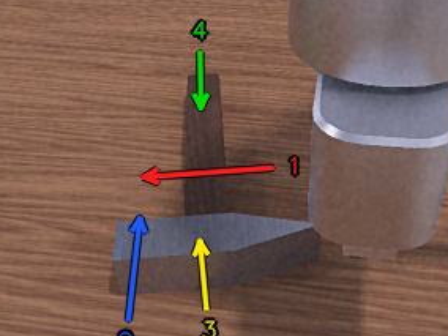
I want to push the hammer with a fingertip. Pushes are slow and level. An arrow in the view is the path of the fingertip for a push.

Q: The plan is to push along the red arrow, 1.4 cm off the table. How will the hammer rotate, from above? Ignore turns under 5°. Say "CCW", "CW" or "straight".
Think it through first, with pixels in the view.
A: The push goes from (272, 167) to (144, 177).
In the view, it goes mostly left.
The center of mass is at (201, 239).
The push's line passes above the center of mass.
Pushing left, above the center of mass, turns it counterclockwise.
Answer: CCW
